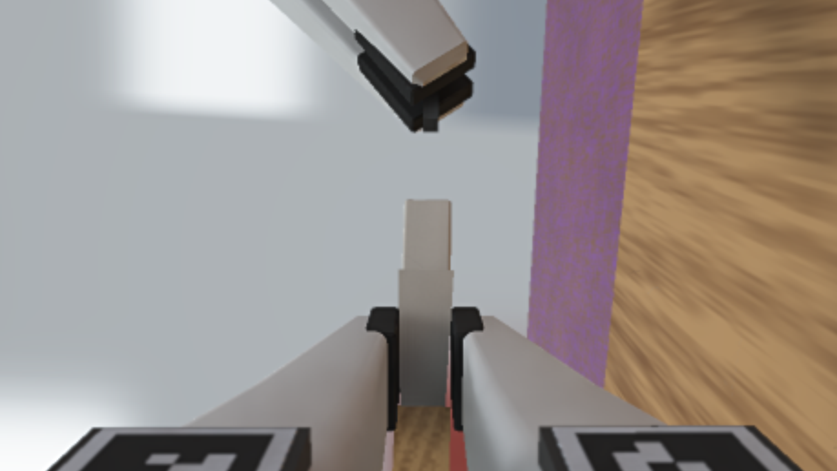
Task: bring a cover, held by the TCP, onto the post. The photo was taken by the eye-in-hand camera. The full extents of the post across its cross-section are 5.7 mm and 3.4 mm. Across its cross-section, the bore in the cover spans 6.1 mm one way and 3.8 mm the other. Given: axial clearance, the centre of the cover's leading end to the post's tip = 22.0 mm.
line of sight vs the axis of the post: 58°
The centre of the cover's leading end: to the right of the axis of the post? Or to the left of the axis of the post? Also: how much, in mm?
0.7 mm left
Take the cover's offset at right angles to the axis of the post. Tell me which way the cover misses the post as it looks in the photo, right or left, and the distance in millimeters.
Left, 0.7 millimeters
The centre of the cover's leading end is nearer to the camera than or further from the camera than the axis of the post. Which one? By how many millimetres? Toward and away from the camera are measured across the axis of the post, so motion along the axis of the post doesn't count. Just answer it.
0.9 mm nearer
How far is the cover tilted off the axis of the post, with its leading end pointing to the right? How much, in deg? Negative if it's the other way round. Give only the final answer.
1
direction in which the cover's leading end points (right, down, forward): [0.02, -0.91, 0.40]
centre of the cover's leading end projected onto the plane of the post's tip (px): (427, 122)
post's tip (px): (431, 125)
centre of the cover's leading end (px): (428, 212)
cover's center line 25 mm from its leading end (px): (425, 324)
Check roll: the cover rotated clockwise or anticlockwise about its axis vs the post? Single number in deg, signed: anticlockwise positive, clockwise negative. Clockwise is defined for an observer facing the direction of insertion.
0
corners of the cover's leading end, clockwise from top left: (404, 198), (451, 199), (450, 225), (405, 224)
